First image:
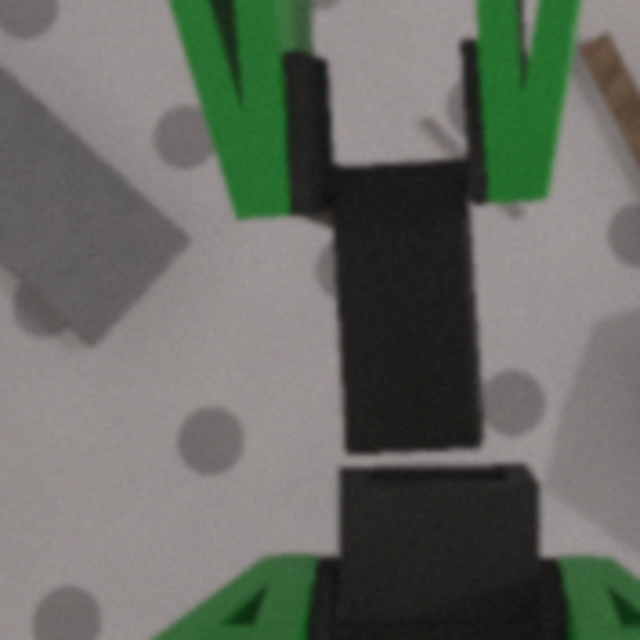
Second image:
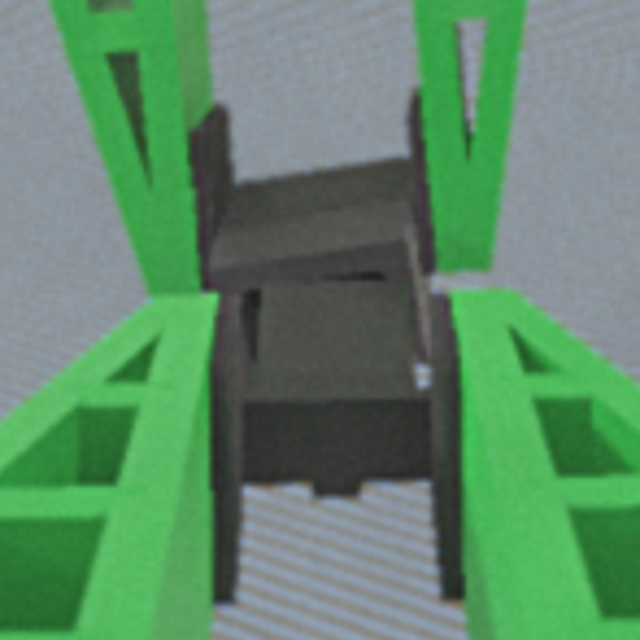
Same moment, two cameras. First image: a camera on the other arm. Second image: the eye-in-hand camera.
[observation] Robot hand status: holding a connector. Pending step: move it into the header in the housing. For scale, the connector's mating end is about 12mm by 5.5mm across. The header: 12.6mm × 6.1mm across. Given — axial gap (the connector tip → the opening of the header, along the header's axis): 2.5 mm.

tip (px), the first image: [416, 447]
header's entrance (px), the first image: [436, 475]
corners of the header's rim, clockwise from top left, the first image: [363, 470], [504, 468], [511, 480], [365, 482]
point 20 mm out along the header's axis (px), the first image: [436, 245]
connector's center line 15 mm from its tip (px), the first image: [405, 274]
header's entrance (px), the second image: [317, 317]
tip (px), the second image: [334, 313]
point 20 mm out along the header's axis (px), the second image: [299, 418]
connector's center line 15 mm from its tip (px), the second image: [335, 386]
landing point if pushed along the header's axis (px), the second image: [336, 301]
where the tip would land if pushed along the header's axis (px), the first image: [416, 477]
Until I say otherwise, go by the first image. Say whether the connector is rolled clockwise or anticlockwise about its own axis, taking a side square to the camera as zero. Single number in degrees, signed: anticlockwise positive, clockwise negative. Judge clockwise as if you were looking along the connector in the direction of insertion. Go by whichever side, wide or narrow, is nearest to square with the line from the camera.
-7
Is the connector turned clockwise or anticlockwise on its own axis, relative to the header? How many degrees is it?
9° clockwise
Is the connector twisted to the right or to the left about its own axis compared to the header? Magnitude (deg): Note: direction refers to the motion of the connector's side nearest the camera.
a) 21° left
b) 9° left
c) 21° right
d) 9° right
b
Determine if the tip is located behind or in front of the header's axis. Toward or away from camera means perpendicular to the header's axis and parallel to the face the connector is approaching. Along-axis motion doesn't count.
in front
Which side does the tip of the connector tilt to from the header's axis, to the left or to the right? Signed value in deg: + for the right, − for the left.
+4
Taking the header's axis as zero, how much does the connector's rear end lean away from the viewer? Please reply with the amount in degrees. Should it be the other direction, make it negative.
0
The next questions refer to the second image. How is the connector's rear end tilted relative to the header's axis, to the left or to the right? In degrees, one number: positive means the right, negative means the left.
+3
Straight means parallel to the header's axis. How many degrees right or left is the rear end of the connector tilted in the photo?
3° right.
